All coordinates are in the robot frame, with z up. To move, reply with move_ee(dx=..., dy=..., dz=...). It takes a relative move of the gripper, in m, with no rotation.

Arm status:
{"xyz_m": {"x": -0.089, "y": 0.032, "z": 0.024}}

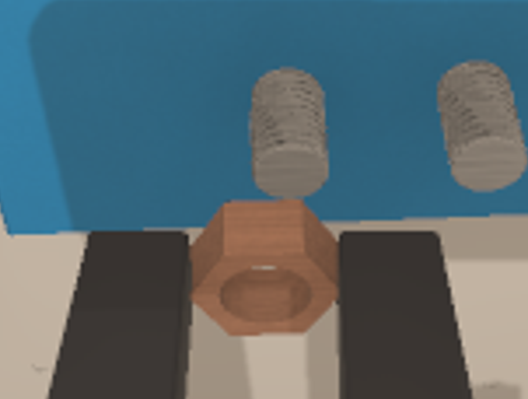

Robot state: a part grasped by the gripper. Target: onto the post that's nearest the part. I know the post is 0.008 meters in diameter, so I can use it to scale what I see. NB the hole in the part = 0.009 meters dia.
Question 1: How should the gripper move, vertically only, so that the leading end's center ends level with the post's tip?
move_ee(dx=0.000, dy=0.000, dz=-0.005)
